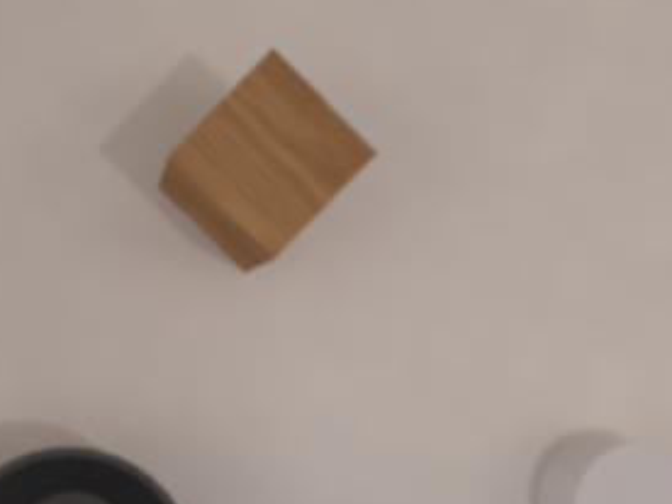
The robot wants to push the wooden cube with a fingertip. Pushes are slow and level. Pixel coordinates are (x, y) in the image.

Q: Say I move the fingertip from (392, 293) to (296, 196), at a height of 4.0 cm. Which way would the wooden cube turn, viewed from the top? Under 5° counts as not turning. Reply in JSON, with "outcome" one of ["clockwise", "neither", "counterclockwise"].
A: {"outcome": "neither"}
